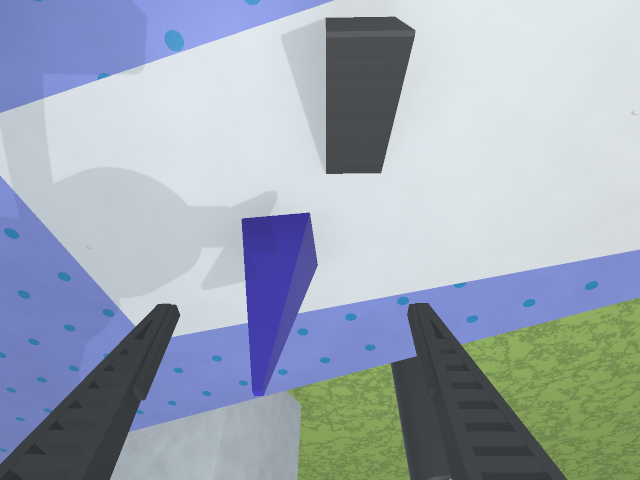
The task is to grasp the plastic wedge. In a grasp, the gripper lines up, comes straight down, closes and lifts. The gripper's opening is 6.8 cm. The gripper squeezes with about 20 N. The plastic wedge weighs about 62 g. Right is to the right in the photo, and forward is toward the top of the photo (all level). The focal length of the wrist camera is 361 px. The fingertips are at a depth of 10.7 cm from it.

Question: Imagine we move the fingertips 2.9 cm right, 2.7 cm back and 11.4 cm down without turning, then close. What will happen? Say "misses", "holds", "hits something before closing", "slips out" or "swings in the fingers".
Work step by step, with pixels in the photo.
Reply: Open fingertips: (300, 196) and (415, 195)
Their height above the table: 1.4 cm
Way in: clear.
Between the pads: nothing. They close 2.6 cm to the side of it.
Answer: misses
